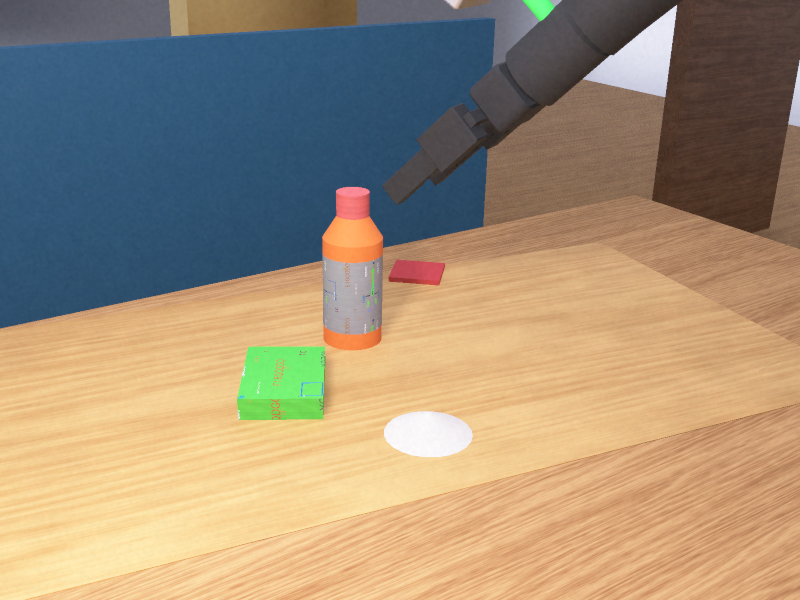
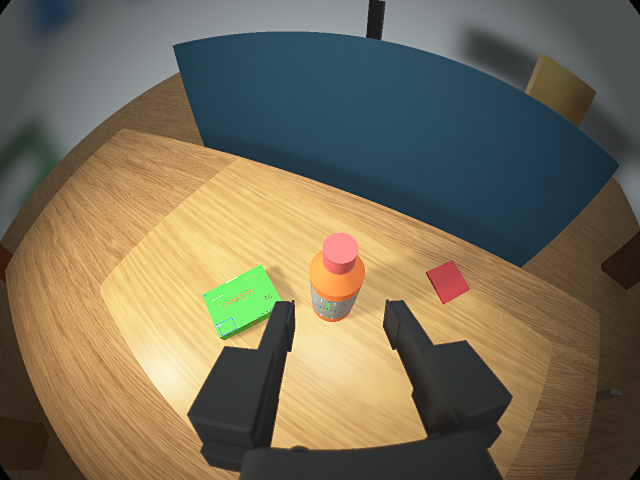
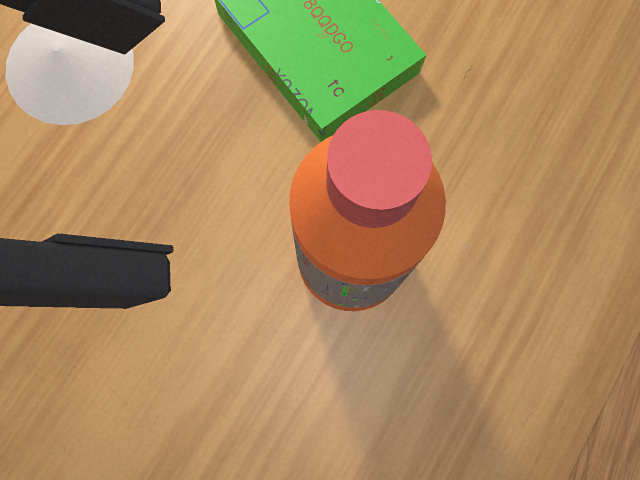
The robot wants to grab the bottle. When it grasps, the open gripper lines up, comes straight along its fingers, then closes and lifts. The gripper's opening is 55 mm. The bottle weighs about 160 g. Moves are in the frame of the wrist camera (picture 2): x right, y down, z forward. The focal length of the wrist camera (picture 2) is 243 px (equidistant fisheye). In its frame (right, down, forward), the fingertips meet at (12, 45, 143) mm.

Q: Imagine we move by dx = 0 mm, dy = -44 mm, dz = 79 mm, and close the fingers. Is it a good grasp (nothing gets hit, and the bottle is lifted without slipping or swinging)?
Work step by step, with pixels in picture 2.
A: Open fingertips: (303, 240) and (363, 241)
Their height above the table: 109 mm
Way in: clear.
The fingers overlap it by 44 mm from their tips.
Width at the pads: 27 mm
Once gripped, the pads press on it head-on.
Weight: about 160 g
Center of mass: (334, 285)
The pads can hold that.
Answer: Yes.

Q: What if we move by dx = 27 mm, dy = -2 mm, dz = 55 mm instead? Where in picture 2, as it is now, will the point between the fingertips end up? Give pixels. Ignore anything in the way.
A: (366, 291)

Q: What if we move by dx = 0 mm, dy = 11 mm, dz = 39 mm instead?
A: (335, 313)
